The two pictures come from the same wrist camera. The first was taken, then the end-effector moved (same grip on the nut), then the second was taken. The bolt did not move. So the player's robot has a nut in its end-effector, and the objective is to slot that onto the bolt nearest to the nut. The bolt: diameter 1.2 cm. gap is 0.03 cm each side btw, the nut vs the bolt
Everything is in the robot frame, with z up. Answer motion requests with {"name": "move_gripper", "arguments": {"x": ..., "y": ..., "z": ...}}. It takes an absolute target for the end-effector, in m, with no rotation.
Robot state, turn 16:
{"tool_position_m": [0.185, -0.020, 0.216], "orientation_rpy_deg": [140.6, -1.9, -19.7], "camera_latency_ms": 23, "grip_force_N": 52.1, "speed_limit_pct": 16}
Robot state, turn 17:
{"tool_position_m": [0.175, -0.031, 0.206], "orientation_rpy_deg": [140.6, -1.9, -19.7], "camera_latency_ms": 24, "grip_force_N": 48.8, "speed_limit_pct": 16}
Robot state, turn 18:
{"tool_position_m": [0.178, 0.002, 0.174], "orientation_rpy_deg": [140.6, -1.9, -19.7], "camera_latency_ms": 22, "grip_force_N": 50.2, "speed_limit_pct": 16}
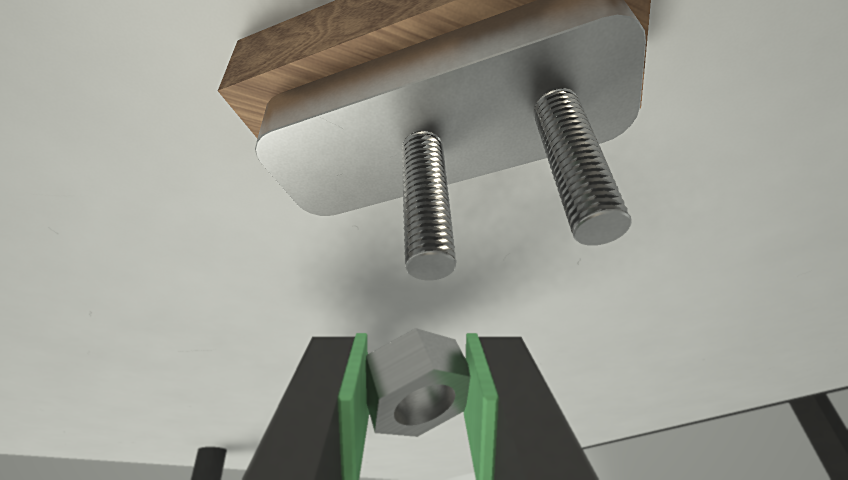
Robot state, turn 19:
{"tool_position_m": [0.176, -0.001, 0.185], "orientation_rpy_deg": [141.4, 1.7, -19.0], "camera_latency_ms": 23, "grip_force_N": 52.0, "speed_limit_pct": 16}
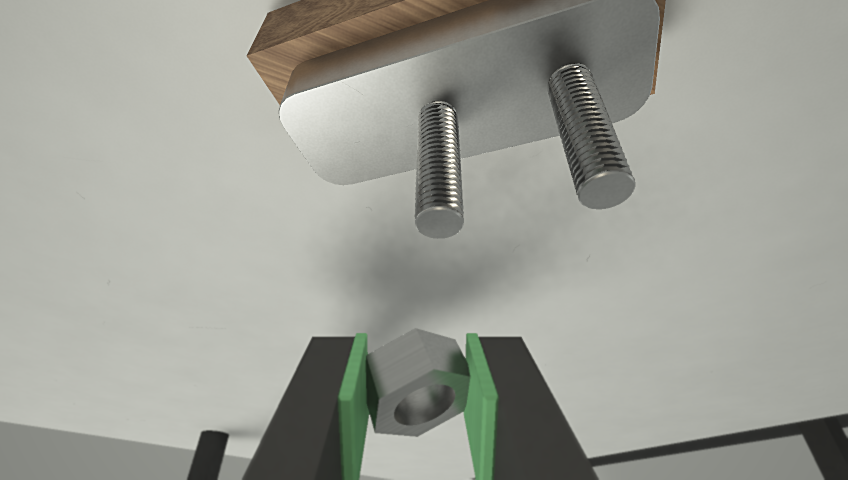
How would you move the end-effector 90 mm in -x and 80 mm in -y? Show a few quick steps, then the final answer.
Now at [0.176, -0.001, 0.185]
Move by [-0.090, -0.080, 0.000]
x: 0.176 - 0.090 = 0.086
y: -0.001 - 0.080 = -0.081
z: 0.185 + 0.000 = 0.185
Answer: {"name": "move_gripper", "arguments": {"x": 0.086, "y": -0.081, "z": 0.185}}
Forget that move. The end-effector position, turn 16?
[0.185, -0.020, 0.216]
